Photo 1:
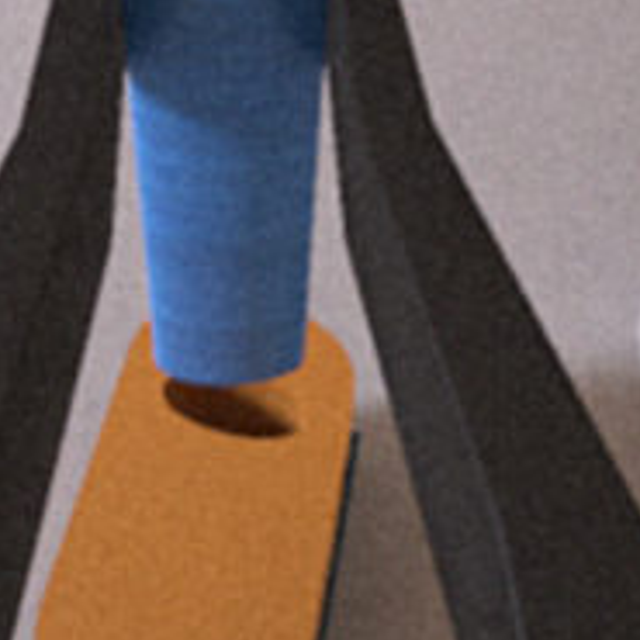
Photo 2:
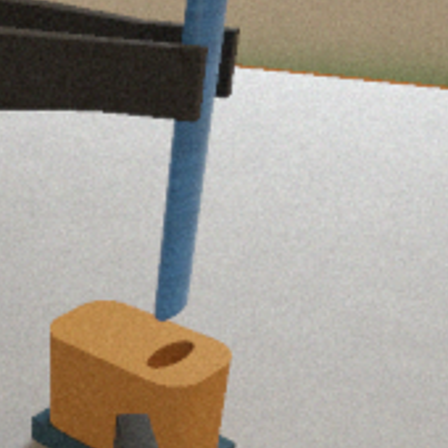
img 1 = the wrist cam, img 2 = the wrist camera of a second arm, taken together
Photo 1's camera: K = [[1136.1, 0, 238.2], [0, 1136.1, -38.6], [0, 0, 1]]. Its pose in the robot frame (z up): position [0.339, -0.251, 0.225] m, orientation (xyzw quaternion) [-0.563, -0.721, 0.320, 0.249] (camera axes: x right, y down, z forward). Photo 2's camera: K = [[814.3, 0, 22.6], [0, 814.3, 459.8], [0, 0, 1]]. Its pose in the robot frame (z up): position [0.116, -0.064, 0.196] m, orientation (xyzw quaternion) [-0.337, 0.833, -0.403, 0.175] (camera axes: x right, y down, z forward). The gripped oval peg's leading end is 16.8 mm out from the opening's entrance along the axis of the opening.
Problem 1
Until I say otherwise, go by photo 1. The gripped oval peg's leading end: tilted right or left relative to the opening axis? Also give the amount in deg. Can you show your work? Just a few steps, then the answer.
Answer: Leading end at [230, 360]
50 mm back along its center line: [227, 144]
If it were straight, that would be at [227, 149]
The difference has a component of 0.3 px left
At about 8.36 px/mm, that's 0.3 / 8.36 = 0.0 mm
Its back end leans asin(0.0 / 50) = 0° that way
=> 0°

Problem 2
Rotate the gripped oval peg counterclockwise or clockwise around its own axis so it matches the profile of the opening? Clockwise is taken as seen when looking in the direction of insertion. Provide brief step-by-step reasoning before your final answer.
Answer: Across its leading end, its midline runs from [164, 362] to [296, 359]
Matched to the opening, that would run from [166, 346] to [294, 375]
So it's rolled about 15° counterclockwise
=> Clockwise

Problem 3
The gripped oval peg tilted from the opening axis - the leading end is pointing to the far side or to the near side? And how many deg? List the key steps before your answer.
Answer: If it were straight, the gripped oval peg would be seen about 28° from end-on
It's seen about 29° from end-on
Its back end leans 29 - 28 = 1° to the far side, so its leading end points to the near side
=> Near side, 1°
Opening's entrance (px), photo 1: [233, 403]
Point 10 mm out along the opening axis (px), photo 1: [233, 372]
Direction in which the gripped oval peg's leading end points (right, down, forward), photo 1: [0.00, 0.75, 0.66]
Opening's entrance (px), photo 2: [170, 354]
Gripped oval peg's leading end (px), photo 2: [170, 308]
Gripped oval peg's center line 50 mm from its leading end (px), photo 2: [188, 158]
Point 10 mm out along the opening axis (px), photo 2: [173, 328]
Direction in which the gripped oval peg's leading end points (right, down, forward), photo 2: [0.01, 0.79, 0.62]
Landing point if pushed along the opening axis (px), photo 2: [166, 352]
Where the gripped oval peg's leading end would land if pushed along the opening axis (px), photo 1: [230, 414]
